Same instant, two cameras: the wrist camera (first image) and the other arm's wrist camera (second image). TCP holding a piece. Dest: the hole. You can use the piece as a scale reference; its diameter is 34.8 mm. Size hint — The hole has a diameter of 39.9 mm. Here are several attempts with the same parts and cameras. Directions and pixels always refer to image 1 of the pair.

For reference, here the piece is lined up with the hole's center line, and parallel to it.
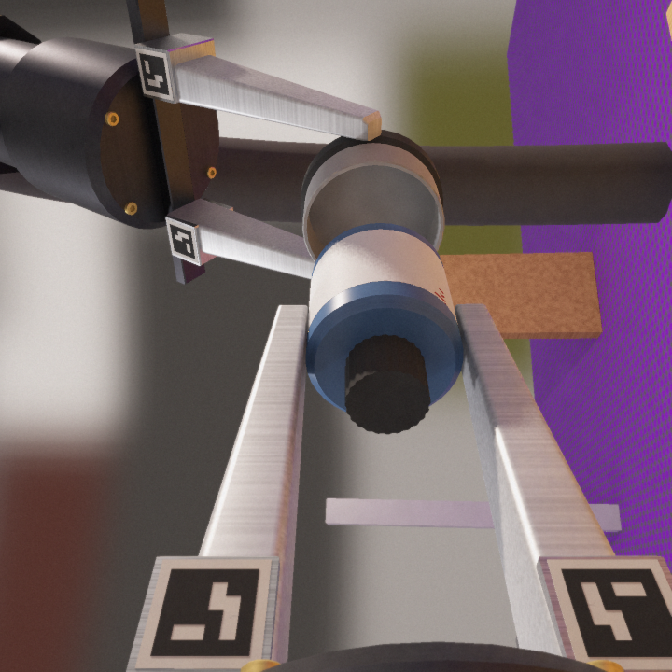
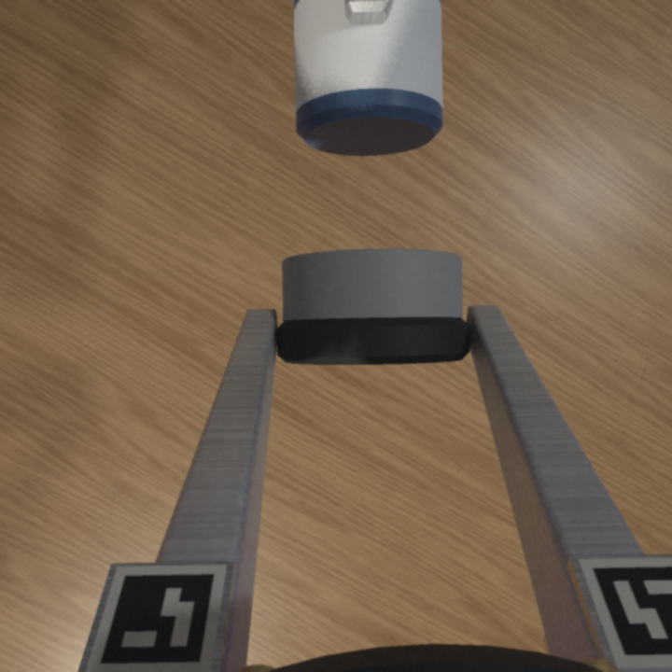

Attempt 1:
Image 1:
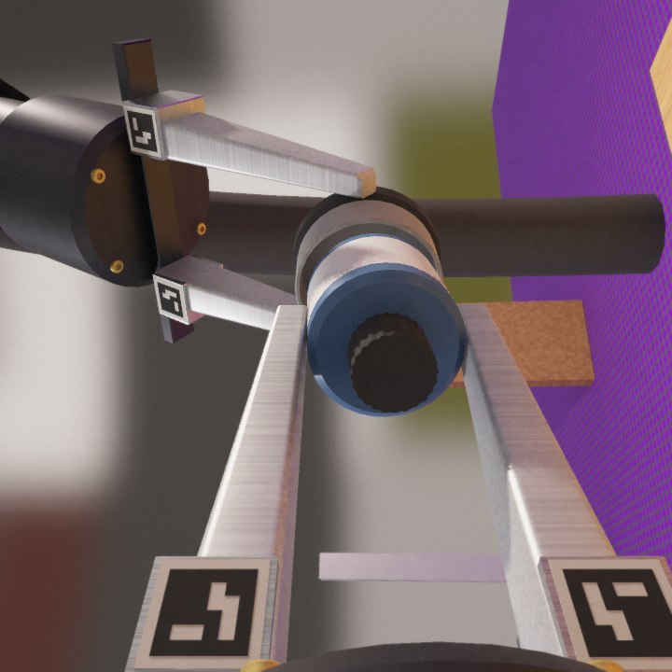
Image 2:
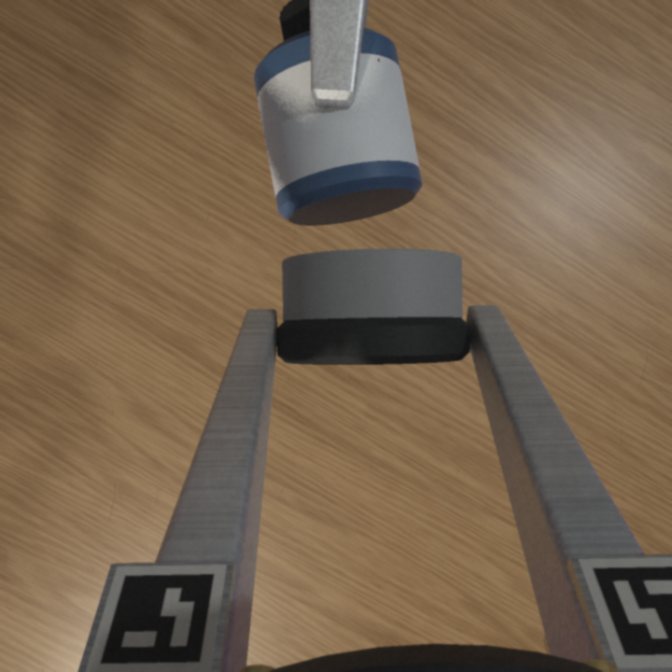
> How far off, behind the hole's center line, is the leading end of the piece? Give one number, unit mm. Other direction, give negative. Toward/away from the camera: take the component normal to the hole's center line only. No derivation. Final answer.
-4.3
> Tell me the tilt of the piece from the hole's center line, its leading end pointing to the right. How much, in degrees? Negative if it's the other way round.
-3
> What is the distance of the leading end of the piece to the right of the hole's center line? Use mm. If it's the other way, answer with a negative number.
0.7
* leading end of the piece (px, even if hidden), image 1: (372, 295)
